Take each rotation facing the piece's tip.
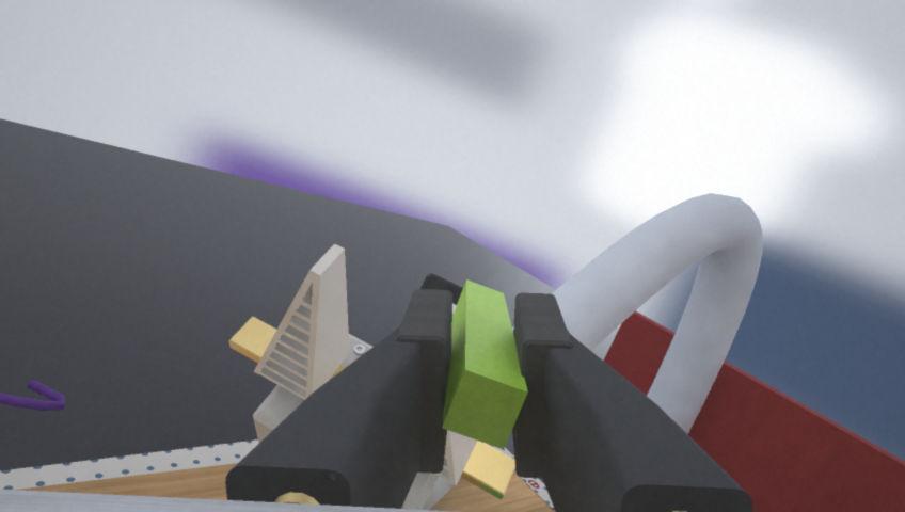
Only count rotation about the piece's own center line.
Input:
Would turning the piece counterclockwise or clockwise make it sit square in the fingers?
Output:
Clockwise
